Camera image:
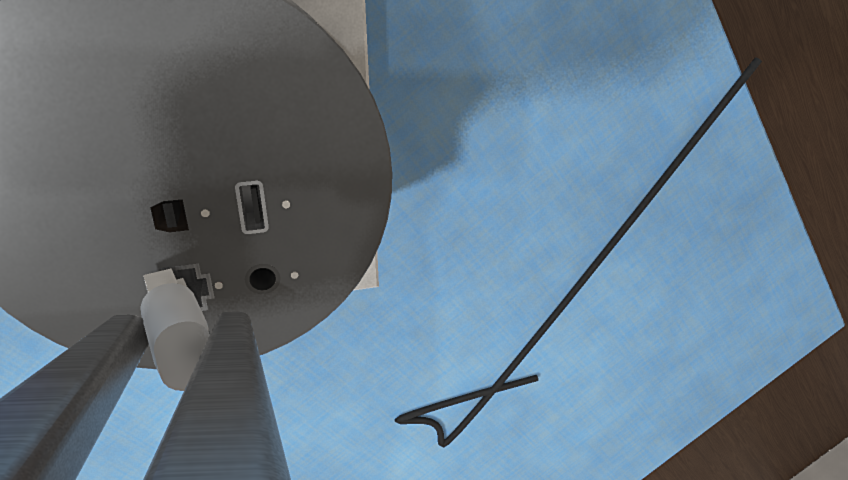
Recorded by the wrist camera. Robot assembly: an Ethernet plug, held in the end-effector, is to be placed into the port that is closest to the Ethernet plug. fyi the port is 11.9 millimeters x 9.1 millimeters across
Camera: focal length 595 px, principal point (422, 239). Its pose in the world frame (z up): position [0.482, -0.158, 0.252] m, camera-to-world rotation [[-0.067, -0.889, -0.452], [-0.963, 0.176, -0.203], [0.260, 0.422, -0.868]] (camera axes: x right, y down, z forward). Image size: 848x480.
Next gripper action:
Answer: Swing the Ethernet plug's tail end 12° to the left and 9° further from the camera, pivoting on its leading end. Shift the Ethernet plug 5.2 mm to the right. Then slide it straight in.
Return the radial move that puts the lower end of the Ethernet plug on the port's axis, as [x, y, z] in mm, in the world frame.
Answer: [-2.2, -4.8, 0.0]
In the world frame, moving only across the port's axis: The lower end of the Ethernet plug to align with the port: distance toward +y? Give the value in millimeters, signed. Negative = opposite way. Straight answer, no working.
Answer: -4.8
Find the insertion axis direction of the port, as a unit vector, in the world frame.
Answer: [0.00, 0.00, -1.00]
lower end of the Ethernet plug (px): (162, 291)
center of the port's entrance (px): (185, 289)
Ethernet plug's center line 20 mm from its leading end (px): (174, 325)
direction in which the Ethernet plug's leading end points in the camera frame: [-0.49, -0.31, 0.81]
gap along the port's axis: 3.1 mm
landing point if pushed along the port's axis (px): (163, 286)
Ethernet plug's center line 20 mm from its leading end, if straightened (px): (151, 336)
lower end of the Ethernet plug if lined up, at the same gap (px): (184, 295)
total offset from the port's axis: 5.2 mm
